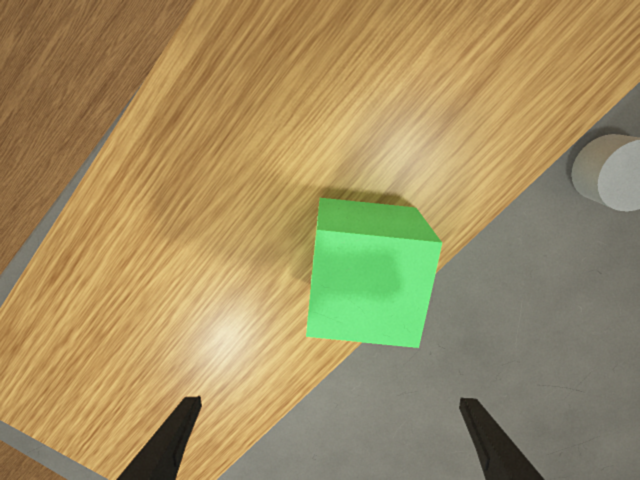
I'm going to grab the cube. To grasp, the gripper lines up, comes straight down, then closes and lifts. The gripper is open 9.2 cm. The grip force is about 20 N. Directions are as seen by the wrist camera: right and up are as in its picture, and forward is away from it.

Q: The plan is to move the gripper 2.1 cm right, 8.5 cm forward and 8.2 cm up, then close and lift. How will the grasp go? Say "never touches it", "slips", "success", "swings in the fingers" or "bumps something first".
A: slips
